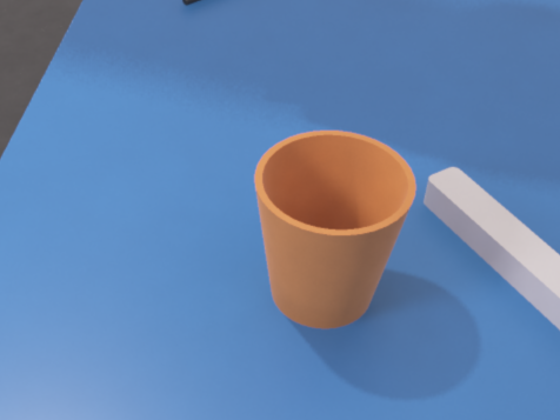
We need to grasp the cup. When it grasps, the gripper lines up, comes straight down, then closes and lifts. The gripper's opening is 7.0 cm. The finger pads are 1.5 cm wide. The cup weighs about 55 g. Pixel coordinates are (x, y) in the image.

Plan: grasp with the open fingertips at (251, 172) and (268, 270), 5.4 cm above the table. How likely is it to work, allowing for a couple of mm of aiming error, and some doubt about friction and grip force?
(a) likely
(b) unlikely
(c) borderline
b
